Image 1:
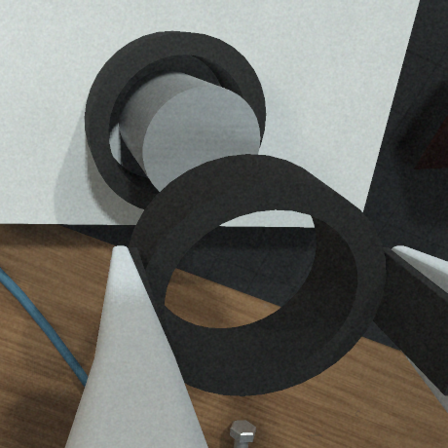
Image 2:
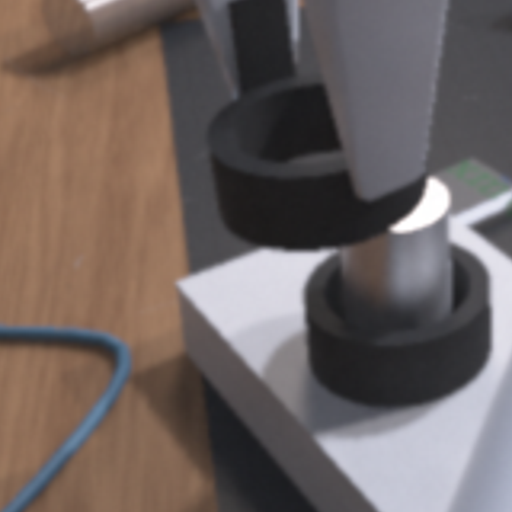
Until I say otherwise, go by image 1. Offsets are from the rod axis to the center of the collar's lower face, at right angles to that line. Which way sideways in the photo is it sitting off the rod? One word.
right
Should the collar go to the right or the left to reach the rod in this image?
The left
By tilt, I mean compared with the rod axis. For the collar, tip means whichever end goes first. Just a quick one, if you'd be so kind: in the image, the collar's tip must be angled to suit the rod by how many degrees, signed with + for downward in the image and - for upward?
+3°
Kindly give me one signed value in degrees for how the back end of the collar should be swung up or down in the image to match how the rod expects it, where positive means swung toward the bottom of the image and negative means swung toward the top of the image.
-3°
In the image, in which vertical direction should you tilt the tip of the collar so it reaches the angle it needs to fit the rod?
Down
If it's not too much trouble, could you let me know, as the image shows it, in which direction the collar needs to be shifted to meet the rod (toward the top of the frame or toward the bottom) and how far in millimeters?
Toward the top of the frame, 18 mm
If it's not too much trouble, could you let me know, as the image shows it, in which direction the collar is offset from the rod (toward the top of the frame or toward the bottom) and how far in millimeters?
Toward the bottom of the frame, 18 mm
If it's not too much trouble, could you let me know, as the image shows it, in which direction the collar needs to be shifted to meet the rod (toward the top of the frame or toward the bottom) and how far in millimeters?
Toward the top of the frame, 18 mm
